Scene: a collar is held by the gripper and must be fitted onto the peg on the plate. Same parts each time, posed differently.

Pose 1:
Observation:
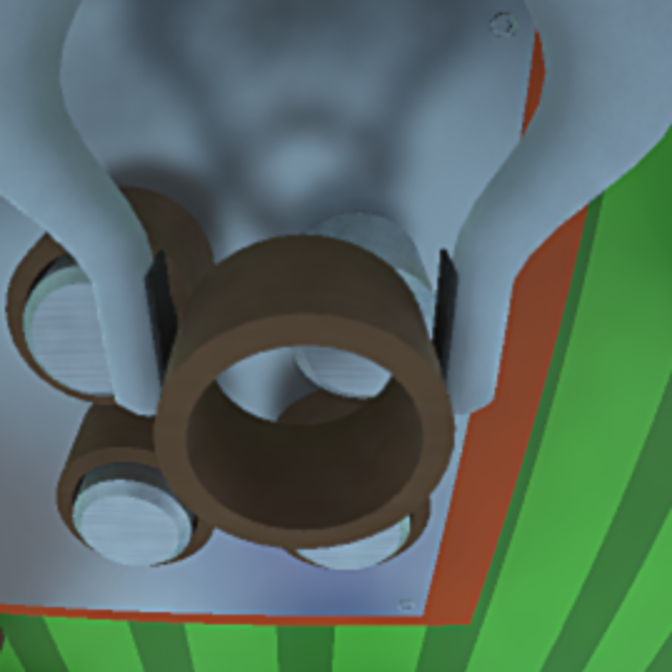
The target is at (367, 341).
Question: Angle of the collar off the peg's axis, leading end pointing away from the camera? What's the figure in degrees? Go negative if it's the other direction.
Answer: -1

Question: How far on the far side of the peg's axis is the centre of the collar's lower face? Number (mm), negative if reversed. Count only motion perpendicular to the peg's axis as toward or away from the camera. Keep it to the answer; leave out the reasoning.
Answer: -5.5

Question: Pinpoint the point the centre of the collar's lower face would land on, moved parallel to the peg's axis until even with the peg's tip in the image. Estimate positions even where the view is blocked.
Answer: (302, 313)

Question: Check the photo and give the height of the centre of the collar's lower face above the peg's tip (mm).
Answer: 9.8 mm

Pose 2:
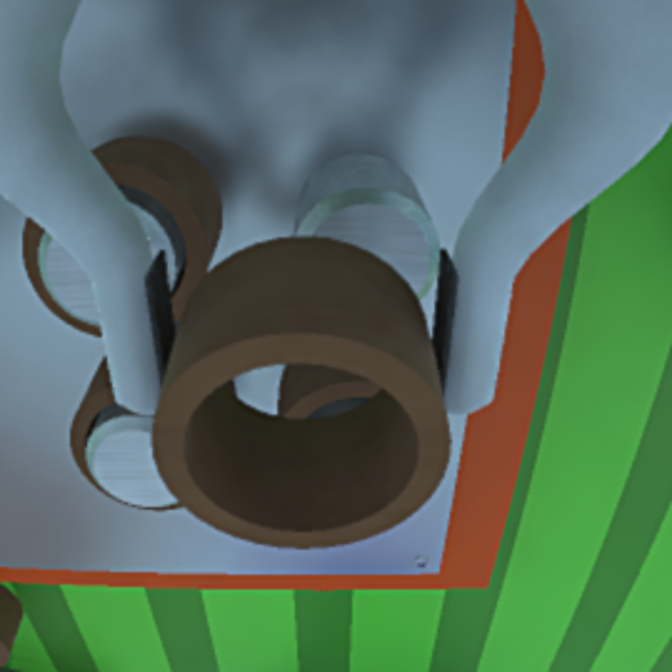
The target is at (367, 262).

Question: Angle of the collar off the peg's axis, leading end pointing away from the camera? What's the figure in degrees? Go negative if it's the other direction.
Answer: -6

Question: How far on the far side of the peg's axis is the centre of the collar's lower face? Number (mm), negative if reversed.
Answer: 2.9

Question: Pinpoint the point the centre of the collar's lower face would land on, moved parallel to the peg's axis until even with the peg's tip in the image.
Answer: (306, 283)

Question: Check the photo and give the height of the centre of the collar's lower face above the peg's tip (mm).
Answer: 19.8 mm

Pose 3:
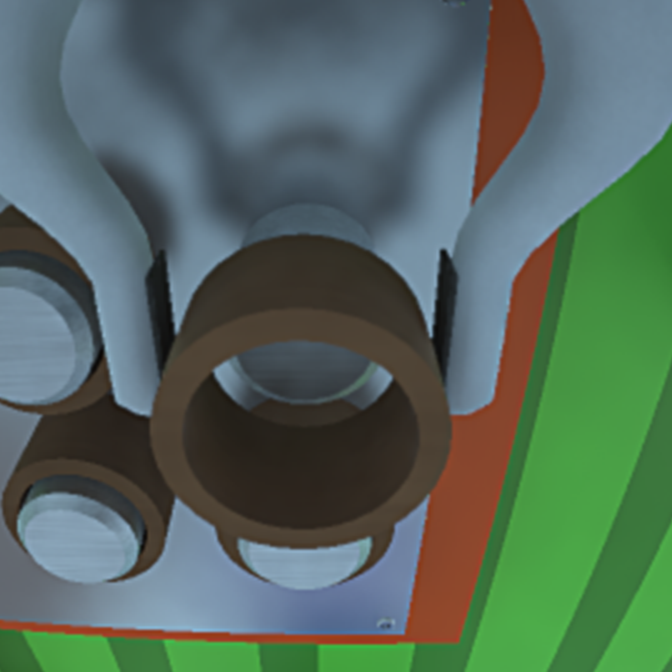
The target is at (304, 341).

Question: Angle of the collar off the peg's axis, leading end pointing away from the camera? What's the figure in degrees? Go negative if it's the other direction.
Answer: 0

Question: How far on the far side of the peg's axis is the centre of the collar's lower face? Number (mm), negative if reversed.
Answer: 0.0

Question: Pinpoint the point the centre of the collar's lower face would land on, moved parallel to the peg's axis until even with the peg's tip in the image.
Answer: (304, 341)

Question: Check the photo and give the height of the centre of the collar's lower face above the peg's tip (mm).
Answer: 2.1 mm

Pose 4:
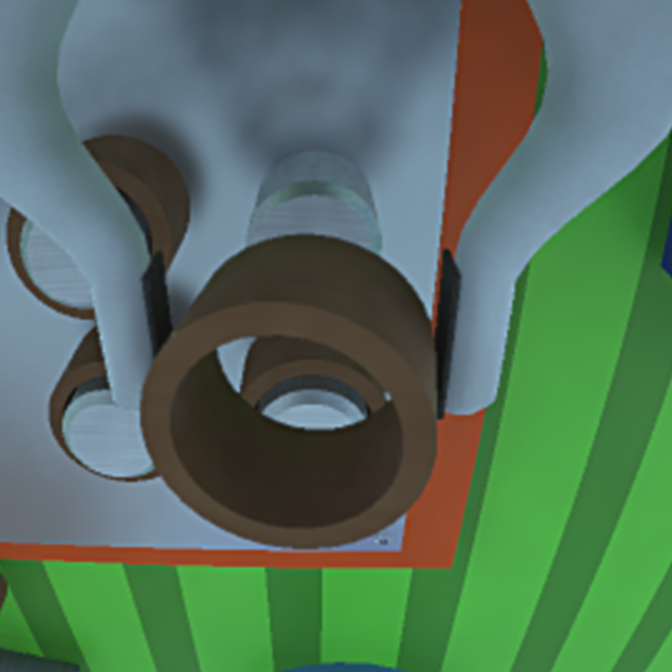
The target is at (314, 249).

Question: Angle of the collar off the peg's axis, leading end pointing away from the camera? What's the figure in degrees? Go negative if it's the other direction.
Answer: 1

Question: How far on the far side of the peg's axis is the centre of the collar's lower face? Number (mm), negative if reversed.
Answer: 2.2

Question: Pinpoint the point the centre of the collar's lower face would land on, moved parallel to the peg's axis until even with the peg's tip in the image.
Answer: (312, 261)

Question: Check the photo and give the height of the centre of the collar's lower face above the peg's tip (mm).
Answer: 30.1 mm

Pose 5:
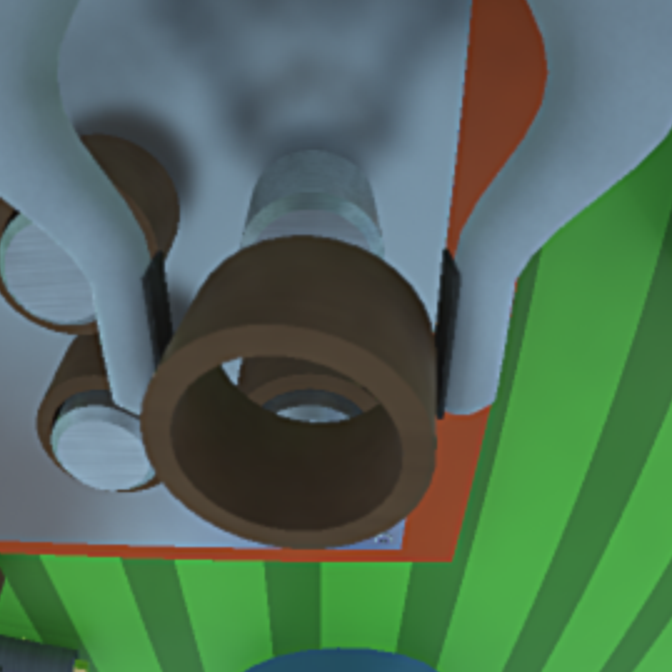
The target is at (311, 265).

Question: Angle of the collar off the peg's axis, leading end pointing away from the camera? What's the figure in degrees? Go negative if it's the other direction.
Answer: 0

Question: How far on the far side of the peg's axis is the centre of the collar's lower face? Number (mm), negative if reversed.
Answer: 0.8

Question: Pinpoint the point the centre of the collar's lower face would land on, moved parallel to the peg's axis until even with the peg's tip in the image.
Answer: (311, 269)

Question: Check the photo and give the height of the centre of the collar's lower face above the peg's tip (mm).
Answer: 21.8 mm

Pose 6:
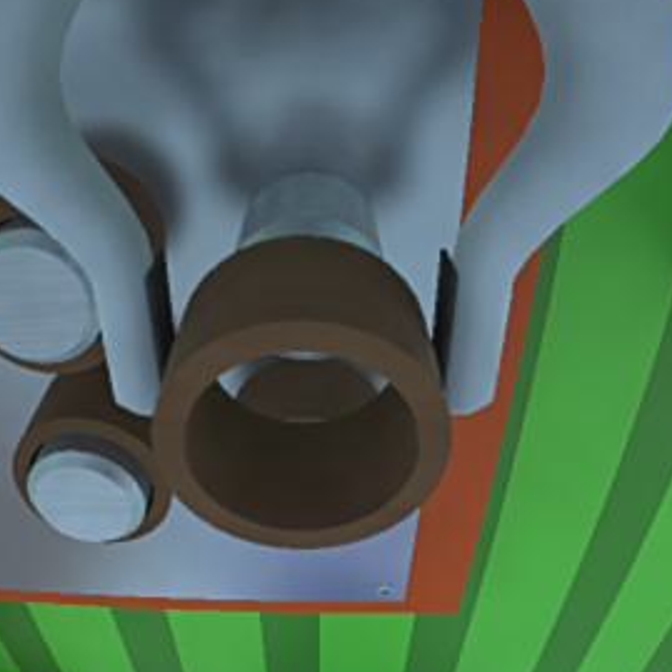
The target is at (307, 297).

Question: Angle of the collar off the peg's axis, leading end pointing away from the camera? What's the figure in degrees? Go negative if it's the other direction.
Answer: -2

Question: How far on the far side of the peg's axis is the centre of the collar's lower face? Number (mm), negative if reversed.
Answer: 2.4

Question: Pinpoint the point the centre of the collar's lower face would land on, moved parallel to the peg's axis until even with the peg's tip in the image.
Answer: (304, 312)

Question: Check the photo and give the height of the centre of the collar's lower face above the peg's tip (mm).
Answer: 9.8 mm

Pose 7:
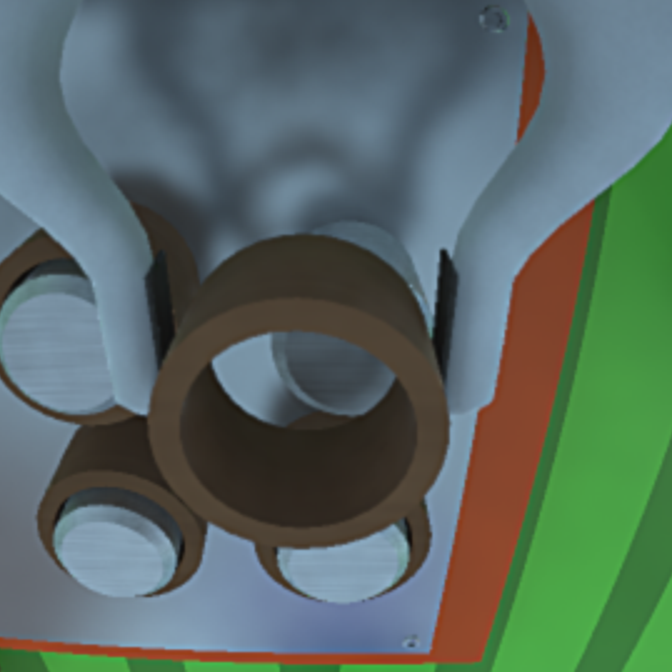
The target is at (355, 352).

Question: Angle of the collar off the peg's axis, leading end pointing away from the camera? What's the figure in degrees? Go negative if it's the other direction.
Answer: 0

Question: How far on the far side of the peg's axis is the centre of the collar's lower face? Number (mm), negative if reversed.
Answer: -2.2

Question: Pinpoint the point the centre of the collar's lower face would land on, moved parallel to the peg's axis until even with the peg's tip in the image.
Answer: (305, 339)

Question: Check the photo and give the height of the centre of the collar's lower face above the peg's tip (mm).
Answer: 3.2 mm

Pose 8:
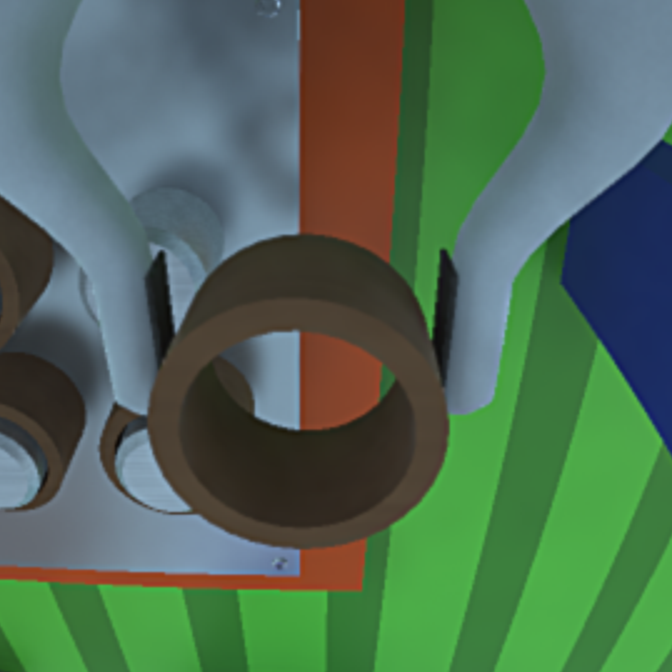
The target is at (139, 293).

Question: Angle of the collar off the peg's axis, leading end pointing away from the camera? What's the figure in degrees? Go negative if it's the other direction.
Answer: 2

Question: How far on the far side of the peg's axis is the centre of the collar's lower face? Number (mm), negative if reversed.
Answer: -12.1

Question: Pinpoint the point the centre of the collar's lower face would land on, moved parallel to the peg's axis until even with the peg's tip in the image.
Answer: (308, 272)

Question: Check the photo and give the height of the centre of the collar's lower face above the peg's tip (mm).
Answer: 25.3 mm
